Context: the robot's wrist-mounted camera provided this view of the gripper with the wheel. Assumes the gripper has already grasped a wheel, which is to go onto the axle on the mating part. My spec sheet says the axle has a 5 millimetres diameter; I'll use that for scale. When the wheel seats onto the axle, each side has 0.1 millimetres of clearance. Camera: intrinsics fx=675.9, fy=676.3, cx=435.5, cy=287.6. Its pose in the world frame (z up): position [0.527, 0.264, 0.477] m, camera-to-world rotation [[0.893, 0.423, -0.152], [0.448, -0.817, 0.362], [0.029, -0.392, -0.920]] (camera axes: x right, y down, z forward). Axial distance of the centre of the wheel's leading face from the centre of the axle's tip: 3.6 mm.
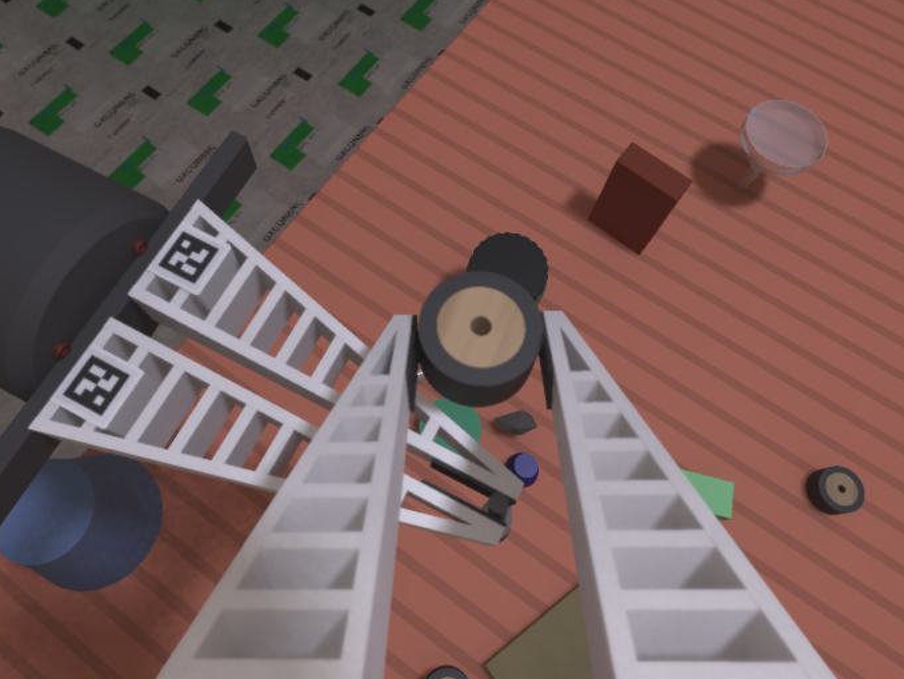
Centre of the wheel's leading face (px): [475, 352]
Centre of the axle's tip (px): [498, 502]
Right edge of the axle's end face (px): [508, 502]
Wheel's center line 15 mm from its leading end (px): [480, 329]
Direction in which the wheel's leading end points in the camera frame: [-0.03, 0.46, 0.89]
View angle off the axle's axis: 8°
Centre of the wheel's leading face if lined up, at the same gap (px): [499, 500]
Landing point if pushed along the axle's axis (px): [475, 357]
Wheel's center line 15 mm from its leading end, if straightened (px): [475, 331]
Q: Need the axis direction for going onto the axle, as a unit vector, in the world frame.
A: [0.10, 0.01, -1.00]
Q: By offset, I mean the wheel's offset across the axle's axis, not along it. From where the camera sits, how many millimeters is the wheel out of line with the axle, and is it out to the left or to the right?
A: 4.7 mm, to the left
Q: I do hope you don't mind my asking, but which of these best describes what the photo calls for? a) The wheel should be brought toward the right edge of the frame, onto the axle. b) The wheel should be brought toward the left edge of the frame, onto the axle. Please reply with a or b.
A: a
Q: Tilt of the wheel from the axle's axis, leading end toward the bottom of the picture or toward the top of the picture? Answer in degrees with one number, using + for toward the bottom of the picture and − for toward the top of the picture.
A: +2
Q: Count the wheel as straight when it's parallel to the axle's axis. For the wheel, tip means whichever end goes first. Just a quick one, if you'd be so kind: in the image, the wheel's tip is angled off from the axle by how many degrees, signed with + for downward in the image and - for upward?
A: +2°
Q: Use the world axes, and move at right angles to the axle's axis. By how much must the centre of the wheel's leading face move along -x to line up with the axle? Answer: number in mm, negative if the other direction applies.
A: -21.1
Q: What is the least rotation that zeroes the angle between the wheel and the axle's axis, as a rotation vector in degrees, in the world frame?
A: [4, -3, 0]
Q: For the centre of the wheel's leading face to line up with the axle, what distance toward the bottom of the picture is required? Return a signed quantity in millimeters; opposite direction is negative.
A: +37.8
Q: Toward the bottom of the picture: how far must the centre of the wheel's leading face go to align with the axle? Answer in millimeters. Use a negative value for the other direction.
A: +37.8
